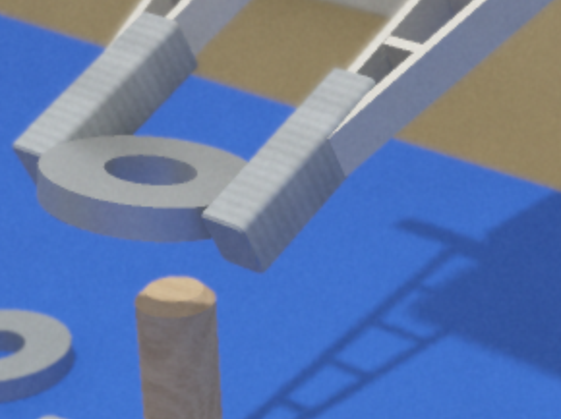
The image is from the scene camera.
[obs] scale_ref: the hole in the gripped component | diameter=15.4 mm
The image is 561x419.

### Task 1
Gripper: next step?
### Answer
Tilt the gripped component's back end 7.2° to the left and 3.5° toward the viewer, pivoting on its bottom. Shift the gripped component 3.4 mm to the right and 3.0 mm away from the viewer. Then guide it straight on.
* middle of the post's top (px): (174, 289)
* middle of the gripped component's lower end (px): (148, 203)
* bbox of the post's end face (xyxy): [145, 276, 203, 301]
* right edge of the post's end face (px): (203, 287)
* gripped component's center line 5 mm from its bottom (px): (150, 175)
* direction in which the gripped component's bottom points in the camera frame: [-0.13, 0.91, 0.40]
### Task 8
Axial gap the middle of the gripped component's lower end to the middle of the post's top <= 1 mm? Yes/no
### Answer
no
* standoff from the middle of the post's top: 17.6 mm
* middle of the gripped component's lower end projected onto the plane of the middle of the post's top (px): (155, 297)
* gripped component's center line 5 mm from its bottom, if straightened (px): (146, 175)
